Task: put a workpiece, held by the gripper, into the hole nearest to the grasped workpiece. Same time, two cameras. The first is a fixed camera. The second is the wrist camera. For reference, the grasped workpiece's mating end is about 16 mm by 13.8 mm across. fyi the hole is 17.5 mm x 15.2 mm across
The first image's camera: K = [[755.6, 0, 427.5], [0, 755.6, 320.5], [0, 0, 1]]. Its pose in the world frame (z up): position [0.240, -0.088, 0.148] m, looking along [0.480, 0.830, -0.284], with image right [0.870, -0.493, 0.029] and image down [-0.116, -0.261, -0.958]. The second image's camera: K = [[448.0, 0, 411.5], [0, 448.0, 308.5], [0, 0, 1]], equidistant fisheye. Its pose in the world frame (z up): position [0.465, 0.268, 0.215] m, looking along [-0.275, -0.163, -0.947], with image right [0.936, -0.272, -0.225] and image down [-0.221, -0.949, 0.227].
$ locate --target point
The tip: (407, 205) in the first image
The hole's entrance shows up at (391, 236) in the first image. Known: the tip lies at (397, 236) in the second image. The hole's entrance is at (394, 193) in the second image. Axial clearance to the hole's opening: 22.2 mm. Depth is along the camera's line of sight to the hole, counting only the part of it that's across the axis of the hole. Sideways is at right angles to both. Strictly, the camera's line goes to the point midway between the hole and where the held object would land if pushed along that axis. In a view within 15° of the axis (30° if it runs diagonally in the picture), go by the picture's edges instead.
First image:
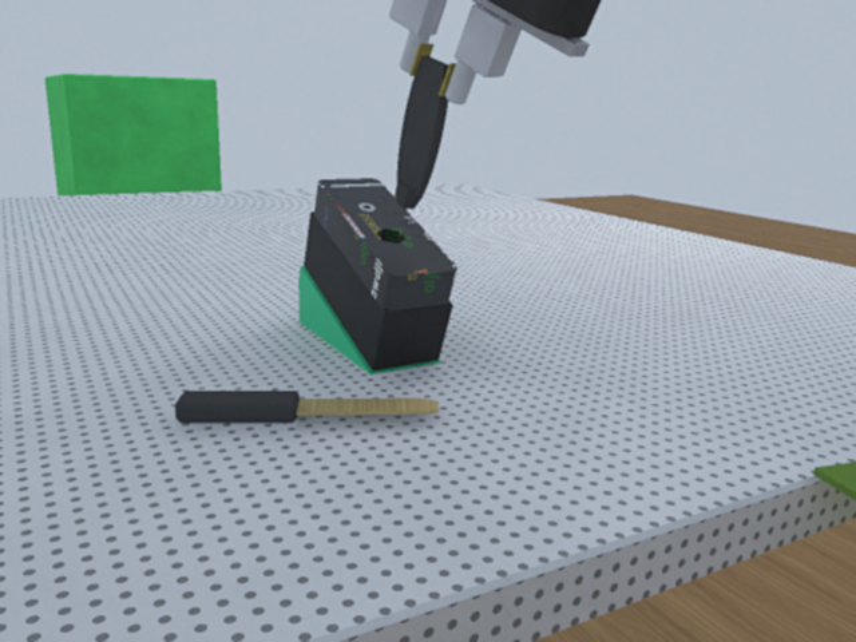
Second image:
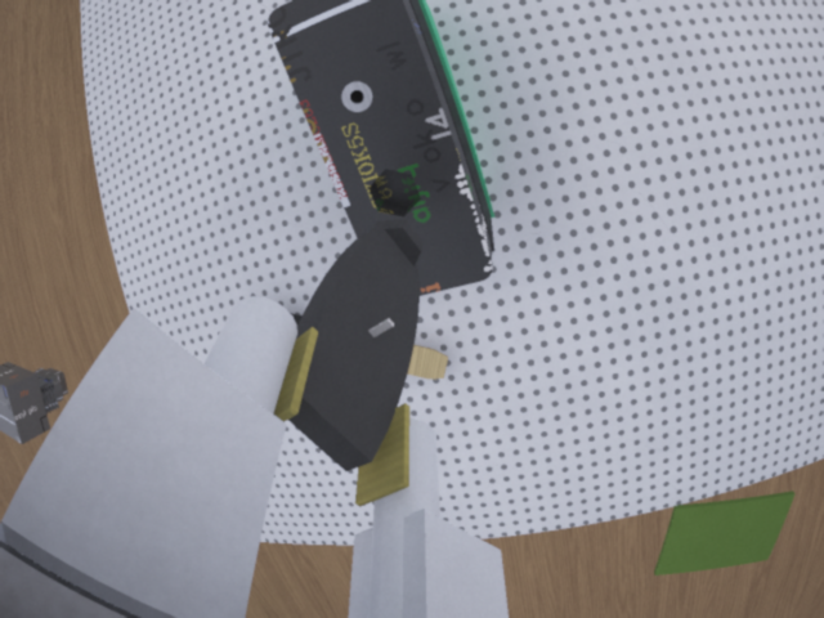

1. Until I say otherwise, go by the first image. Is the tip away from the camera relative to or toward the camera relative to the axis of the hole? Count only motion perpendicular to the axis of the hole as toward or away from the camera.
Toward
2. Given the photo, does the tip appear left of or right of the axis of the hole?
Right
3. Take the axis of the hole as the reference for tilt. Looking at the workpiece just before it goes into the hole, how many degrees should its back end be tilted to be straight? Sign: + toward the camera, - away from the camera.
+3°
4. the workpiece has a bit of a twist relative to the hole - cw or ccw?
ccw
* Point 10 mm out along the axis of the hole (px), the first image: (394, 220)
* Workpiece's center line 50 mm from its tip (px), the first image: (425, 114)
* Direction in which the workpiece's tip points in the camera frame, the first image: [-0.20, 0.83, 0.52]
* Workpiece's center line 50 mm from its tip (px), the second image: (360, 333)
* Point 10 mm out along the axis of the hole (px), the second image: (389, 203)
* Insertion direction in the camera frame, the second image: [0.12, -0.54, 0.83]
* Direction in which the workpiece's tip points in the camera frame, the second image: [0.11, -0.50, 0.86]
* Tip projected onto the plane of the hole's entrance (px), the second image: (407, 209)
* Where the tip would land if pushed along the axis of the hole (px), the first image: (399, 241)
